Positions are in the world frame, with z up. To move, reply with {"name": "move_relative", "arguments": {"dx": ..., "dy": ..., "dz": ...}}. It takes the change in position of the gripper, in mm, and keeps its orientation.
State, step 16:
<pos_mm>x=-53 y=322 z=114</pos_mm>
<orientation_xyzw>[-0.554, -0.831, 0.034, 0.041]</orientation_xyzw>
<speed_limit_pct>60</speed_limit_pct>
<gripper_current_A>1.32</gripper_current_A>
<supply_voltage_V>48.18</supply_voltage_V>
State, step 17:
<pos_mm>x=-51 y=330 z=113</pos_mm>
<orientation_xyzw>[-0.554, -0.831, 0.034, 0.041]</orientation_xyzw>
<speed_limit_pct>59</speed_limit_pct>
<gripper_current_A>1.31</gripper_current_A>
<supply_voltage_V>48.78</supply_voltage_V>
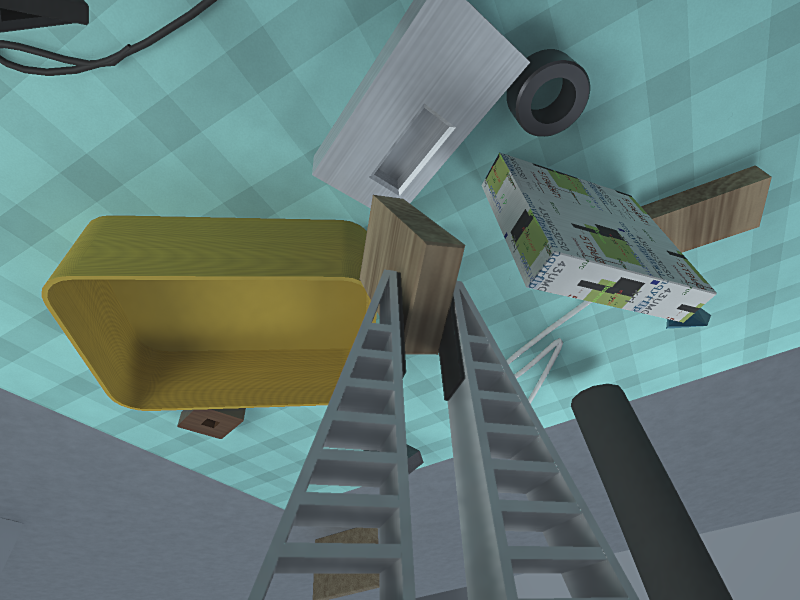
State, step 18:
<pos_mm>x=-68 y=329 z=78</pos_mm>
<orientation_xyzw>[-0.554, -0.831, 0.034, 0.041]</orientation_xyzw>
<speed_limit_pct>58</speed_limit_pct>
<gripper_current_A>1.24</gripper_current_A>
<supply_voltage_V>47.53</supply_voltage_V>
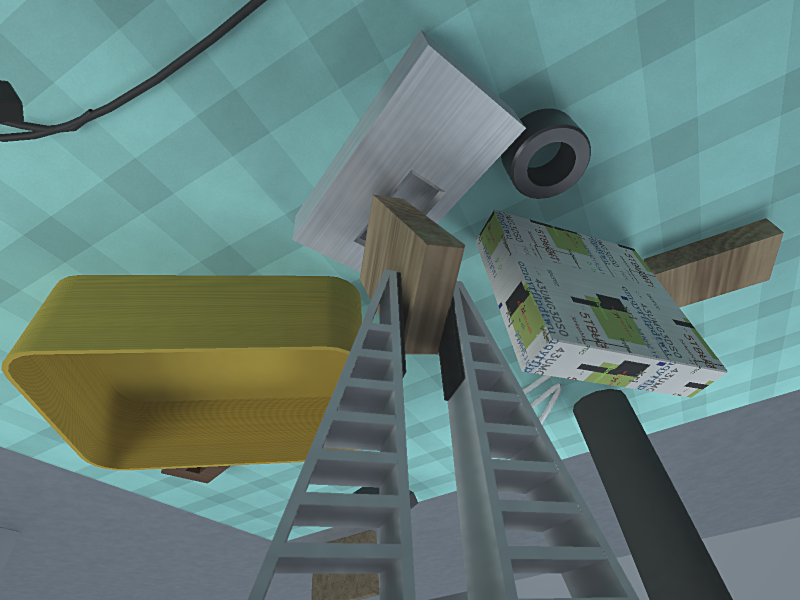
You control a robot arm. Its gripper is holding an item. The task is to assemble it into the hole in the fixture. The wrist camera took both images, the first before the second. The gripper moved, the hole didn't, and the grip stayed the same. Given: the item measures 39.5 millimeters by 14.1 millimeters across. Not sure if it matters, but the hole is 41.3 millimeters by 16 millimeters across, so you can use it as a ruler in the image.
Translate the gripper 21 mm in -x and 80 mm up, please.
{"name": "move_relative", "arguments": {"dx": -21, "dy": 0, "dz": 80}}
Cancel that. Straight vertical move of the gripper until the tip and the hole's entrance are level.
{"name": "move_relative", "arguments": {"dx": 0, "dy": 0, "dz": -9}}
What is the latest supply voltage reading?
47.53 V
